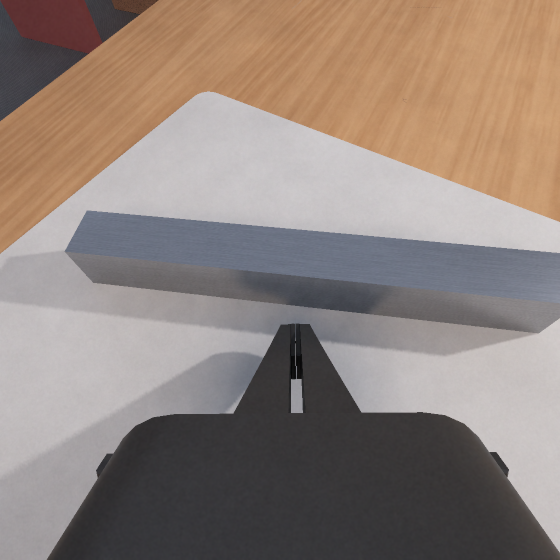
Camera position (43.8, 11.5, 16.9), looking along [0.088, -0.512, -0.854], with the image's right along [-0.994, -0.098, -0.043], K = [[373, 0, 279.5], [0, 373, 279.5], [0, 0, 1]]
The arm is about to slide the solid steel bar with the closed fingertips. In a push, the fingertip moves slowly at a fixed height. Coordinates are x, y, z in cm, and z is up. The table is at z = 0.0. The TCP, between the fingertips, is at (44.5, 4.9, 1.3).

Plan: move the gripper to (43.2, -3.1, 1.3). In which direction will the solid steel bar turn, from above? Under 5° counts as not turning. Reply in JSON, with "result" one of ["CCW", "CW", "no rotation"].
{"result": "CCW"}
